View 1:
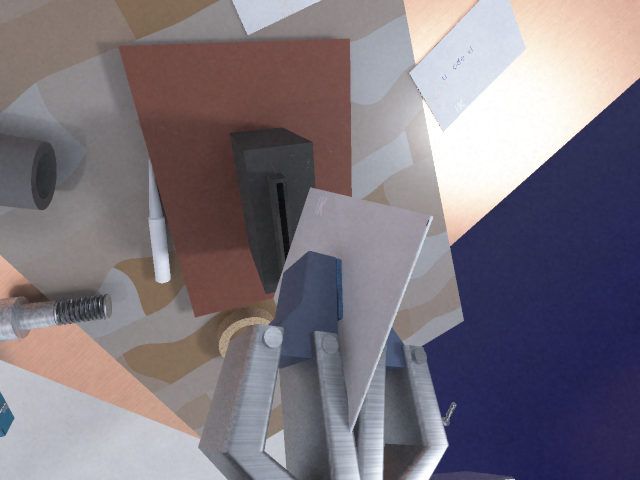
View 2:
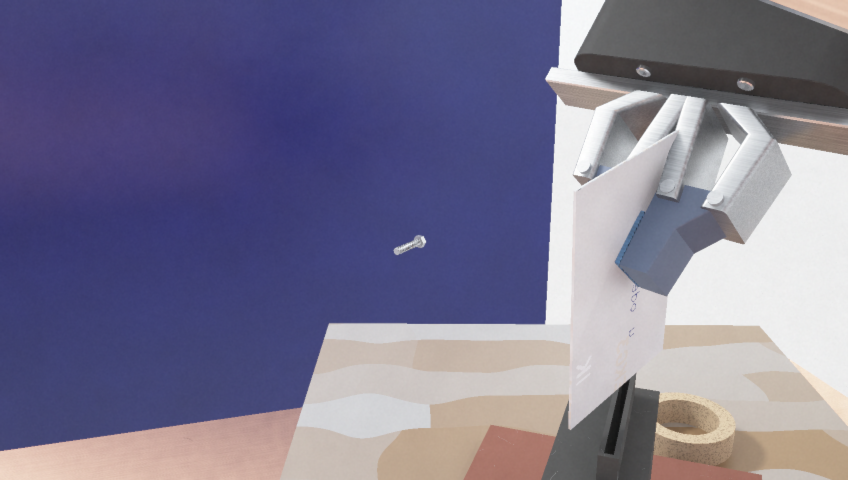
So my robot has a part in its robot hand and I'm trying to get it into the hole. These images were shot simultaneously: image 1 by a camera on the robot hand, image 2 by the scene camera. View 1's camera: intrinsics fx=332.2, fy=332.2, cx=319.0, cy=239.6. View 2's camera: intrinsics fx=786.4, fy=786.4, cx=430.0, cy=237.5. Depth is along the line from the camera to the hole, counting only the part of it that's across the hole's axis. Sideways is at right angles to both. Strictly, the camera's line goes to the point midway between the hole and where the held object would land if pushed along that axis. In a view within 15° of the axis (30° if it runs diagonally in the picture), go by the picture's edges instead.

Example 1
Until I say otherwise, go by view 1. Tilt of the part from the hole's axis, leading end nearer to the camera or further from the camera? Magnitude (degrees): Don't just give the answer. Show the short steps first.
If it were straight, the part would be seen about 30° from end-on
It's seen about 19° from end-on
Its rear end leans 30 - 19 = 11° nearer to the camera, so its leading end points further from the camera
So: 11 deg further
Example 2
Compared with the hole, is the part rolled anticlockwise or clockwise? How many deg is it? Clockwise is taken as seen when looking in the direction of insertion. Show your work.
Across its leading end, its midline runs from [275, 295] to [310, 190]
Matched to the hole, that would run from [299, 295] to [283, 188]
So it's rolled about 27° clockwise
So: 27 deg clockwise
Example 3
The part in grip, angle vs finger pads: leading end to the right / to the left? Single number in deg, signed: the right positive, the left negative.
4
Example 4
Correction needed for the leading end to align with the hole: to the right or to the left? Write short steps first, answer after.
Leading end at [292, 244], hole at [285, 239]
Gap along the axis ≈ 9.2 mm
Pushed straight in, it lands at [287, 236]
Its miss has a component of 2.8 px to the right
Scale that way ≈ 2.09 px/mm
Offset = 2.8 / 2.09 = 1.3 mm
So: Left
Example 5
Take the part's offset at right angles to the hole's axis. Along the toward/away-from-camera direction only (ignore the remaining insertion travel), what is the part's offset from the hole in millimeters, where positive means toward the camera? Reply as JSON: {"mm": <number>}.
{"mm": 1.1}
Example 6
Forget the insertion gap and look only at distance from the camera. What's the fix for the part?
Move it away from the camera.
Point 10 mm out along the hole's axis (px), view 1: [291, 248]
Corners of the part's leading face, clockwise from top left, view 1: [309, 190], [310, 190], [275, 296], [274, 295]
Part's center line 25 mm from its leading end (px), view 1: [307, 258]
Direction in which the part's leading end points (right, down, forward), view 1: [-0.32, -0.22, 0.92]
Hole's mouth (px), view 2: [619, 408]
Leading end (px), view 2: [618, 387]
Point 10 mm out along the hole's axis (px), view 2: [621, 383]
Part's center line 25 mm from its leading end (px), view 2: [621, 328]
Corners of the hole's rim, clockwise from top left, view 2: [623, 370], [631, 372], [613, 454], [603, 453]
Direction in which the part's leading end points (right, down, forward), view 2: [0.07, 0.86, 0.50]
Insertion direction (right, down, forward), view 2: [0.00, 0.94, 0.33]
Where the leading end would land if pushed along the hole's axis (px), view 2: [616, 410]
